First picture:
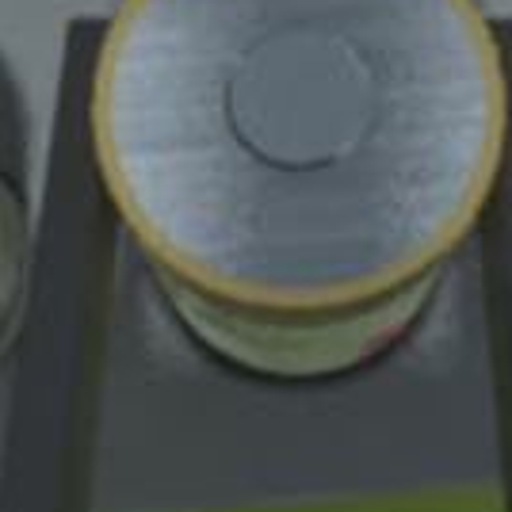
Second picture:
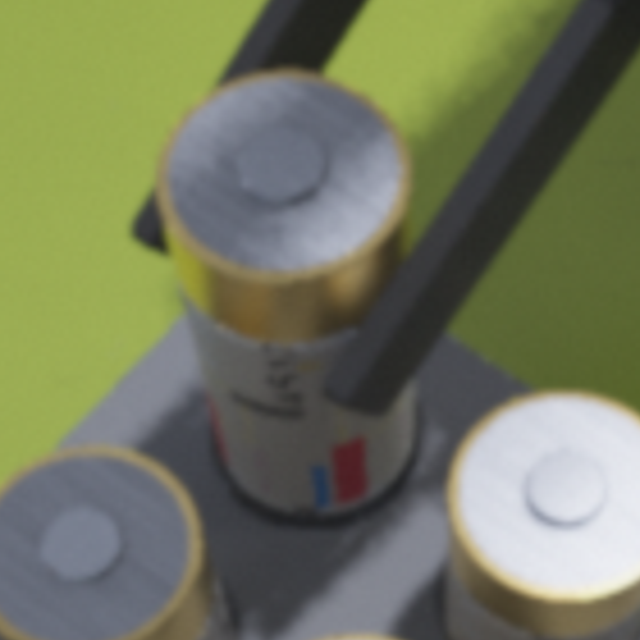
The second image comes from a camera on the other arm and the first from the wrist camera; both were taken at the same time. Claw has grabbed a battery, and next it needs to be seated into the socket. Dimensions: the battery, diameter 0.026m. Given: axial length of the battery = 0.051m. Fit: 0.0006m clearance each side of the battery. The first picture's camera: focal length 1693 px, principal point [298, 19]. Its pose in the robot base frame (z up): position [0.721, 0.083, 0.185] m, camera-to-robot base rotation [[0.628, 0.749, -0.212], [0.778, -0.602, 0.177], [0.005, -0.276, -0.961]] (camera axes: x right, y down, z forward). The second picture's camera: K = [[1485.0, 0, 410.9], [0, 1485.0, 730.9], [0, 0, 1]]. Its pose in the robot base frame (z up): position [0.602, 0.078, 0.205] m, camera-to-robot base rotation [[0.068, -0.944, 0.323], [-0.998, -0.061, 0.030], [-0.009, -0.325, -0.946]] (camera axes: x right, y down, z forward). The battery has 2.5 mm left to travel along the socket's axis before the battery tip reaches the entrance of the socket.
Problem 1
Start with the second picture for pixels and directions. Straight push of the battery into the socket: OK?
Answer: Yes. It's lined up and straight, so push it straight in.
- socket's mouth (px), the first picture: [297, 232]
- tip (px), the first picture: [298, 227]
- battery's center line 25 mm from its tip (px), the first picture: [298, 176]
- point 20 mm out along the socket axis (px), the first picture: [298, 194]
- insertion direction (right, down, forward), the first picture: [-0.01, 0.28, 0.96]
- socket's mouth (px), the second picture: [317, 437]
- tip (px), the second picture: [316, 427]
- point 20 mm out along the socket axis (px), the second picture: [306, 352]
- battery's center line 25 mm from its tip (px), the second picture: [302, 316]
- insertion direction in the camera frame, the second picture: [0.01, 0.32, 0.95]
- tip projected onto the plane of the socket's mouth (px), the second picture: [317, 436]
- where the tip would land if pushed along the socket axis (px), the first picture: [297, 232]
